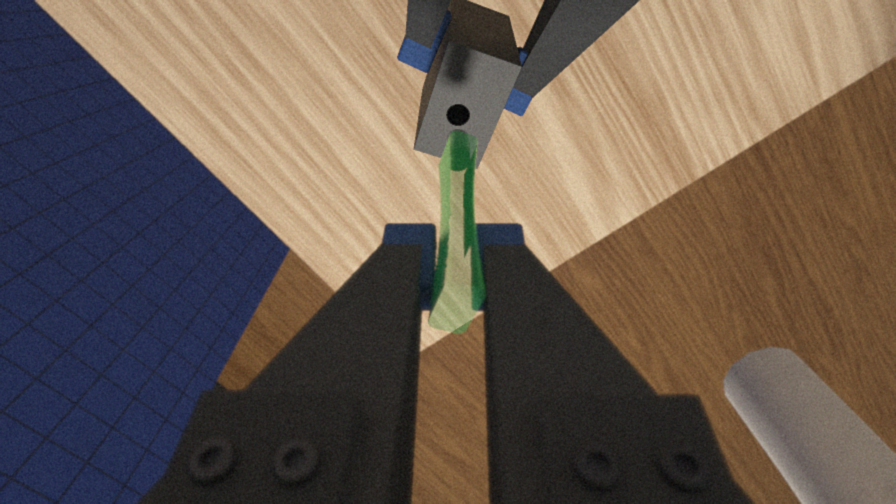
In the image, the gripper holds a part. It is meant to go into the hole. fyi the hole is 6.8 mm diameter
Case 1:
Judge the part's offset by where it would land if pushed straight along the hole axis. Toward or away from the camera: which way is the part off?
Toward the camera
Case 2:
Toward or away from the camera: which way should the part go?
Away from the camera
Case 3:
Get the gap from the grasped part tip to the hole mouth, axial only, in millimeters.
17.9 mm
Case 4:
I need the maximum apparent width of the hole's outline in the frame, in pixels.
24 px
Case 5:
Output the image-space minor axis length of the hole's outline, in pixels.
22 px
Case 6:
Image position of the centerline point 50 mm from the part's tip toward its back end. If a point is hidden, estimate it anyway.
[456, 274]
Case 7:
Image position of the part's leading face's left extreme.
[449, 136]
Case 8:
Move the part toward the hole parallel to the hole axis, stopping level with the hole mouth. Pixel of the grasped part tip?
[458, 106]
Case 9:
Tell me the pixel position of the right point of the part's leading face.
[466, 137]
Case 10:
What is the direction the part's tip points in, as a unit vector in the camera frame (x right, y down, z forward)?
[0.02, -0.66, 0.75]
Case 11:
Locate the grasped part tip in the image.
[457, 137]
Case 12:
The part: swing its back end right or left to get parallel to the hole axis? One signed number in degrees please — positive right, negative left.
0.0
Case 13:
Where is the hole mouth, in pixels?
[458, 115]
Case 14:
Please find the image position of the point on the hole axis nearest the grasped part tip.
[457, 146]
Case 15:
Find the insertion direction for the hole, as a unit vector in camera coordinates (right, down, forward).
[0.02, -0.66, 0.75]
